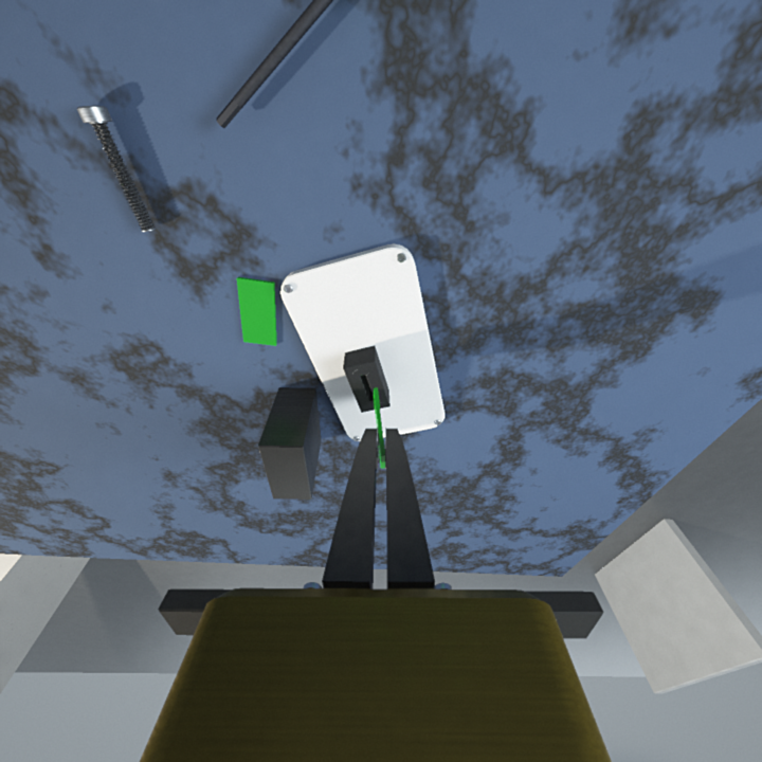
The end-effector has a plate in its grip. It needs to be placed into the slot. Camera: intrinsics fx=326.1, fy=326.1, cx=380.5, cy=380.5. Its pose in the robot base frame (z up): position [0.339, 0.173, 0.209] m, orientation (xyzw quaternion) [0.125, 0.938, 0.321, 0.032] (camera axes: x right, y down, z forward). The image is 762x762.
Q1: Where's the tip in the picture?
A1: (375,396)

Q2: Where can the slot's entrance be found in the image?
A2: (367,388)

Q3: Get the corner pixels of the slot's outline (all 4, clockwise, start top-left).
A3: (360,376), (365,375), (374,400), (369,401)

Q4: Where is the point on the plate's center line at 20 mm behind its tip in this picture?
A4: (379,429)

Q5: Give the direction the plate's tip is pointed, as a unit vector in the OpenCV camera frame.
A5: [-0.11, -0.82, 0.56]

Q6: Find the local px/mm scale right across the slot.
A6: 1.8

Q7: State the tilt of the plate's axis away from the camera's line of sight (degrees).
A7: 59

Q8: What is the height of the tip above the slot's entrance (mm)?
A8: 4.2

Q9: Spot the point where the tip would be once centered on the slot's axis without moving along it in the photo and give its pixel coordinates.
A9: (367,393)

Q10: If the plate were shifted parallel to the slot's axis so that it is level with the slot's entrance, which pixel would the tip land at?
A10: (375,391)

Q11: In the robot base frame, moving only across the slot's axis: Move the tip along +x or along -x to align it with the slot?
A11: +x

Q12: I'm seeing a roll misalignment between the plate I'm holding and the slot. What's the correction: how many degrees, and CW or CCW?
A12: 14° CCW

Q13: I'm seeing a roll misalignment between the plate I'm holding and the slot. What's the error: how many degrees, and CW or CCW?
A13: 14° CW

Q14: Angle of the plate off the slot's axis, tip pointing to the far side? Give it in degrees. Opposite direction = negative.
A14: -18

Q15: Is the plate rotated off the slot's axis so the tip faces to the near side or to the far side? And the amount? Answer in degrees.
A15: 18° to the near side

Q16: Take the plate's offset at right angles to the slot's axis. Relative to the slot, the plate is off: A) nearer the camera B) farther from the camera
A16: B

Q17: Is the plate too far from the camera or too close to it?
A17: Too far from the camera, by 2.0 mm.

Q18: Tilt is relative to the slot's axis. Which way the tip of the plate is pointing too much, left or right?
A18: It points too much to the left.

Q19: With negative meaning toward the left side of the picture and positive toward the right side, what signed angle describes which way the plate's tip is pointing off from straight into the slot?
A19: -5°

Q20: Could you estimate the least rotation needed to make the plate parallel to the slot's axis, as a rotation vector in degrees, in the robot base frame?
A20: [19, 0, 0]

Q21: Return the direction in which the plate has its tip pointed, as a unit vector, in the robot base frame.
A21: [0.00, -0.32, -0.95]

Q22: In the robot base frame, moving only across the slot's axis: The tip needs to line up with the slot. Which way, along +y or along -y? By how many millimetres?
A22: 3.1 mm -y

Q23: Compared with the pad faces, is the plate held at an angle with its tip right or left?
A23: left

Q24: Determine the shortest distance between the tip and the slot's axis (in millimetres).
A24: 4.8
